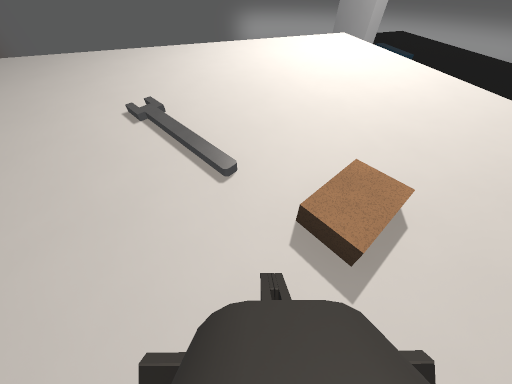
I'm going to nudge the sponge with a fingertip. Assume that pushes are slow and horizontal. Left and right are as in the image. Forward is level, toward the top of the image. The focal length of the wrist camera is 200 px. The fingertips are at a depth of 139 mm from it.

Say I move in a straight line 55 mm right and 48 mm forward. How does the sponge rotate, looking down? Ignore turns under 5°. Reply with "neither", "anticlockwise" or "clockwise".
neither
